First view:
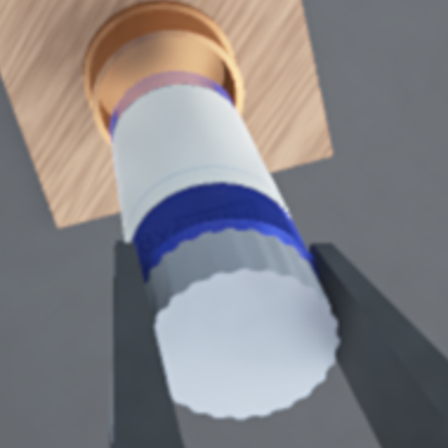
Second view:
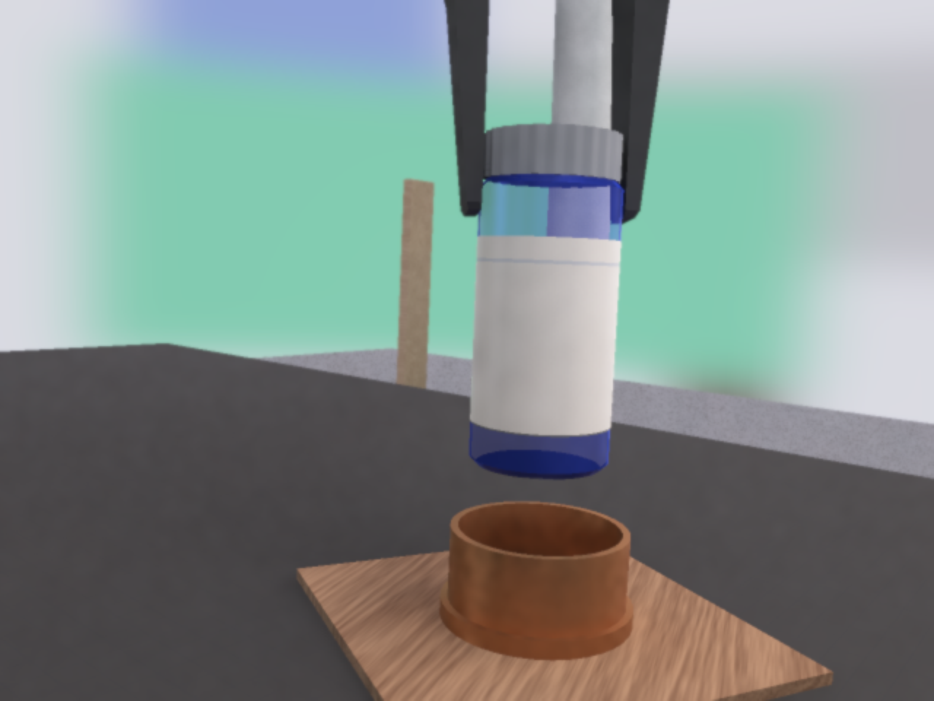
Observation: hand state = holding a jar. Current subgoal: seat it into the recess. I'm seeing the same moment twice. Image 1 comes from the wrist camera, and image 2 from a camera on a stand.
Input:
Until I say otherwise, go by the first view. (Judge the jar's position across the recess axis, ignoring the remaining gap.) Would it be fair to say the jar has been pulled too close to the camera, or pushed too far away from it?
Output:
pulled
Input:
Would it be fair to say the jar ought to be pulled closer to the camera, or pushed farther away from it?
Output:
pushed
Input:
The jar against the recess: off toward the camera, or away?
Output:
toward the camera
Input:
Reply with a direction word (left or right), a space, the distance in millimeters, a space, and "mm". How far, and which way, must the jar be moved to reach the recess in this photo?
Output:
right 1.0 mm
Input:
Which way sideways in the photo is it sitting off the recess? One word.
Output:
left
